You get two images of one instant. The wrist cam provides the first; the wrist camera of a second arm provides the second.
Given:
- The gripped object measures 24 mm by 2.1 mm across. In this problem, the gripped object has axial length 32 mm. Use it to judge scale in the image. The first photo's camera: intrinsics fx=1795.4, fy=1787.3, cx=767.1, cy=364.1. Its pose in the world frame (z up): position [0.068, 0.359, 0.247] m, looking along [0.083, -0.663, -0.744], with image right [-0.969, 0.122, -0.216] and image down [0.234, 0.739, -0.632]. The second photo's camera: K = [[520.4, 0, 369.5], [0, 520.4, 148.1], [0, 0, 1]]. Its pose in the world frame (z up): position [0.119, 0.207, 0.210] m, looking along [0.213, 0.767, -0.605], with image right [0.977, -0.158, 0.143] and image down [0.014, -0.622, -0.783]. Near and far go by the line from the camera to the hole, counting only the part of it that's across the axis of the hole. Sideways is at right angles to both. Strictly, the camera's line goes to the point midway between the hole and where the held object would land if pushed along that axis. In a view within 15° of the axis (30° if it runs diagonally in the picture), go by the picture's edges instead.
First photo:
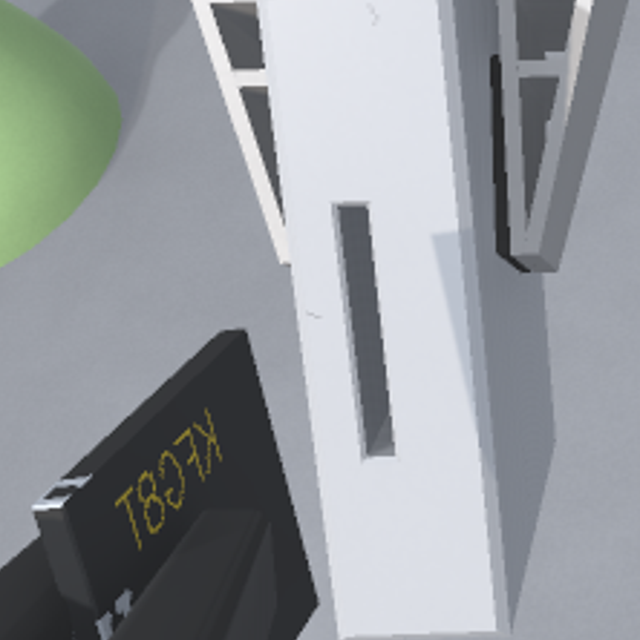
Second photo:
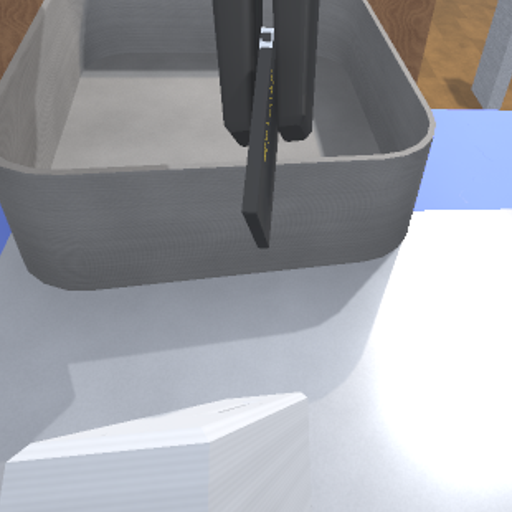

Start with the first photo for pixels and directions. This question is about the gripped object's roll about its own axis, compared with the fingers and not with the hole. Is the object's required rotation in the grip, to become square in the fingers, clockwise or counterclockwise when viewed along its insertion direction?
Clockwise
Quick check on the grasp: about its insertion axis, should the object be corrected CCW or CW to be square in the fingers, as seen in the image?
CW
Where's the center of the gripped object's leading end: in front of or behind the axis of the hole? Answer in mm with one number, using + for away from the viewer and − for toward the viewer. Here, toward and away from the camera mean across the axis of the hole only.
+3.6
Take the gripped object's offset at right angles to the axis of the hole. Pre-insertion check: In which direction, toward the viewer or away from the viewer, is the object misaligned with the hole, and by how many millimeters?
Away from the viewer, 3.6 mm
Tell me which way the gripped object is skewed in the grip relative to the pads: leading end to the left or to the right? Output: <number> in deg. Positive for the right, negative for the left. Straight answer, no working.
+5.5
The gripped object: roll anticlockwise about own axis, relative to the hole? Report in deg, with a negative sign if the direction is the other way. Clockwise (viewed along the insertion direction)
+6.8
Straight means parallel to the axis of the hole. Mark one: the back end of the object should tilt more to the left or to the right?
right
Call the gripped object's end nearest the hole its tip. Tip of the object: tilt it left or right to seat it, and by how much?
Left by 4.4°
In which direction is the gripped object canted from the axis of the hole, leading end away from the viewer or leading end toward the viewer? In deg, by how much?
3.4 deg toward
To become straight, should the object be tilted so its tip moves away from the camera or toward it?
It should be tilted so its tip moves away from the camera.
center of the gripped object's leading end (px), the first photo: [271, 470]
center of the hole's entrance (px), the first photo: [366, 335]
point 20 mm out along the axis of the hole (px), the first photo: [320, 416]
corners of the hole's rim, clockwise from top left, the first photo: [336, 206], [366, 205], [395, 458], [366, 459]
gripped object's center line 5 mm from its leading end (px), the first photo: [250, 496]
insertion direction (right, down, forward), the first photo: [-0.02, -0.35, 0.94]
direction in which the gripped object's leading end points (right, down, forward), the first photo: [0.08, -0.35, 0.93]
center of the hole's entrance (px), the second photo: [233, 406]
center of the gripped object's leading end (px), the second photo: [256, 233]
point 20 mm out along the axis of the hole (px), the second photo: [234, 263]
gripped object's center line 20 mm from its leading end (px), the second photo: [267, 123]
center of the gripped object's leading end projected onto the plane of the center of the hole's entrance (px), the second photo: [257, 402]
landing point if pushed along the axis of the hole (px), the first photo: [336, 361]
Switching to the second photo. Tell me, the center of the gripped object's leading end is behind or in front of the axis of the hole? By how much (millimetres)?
1.6 mm behind
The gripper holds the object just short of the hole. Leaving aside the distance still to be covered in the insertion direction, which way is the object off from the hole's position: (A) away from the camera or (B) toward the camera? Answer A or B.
A
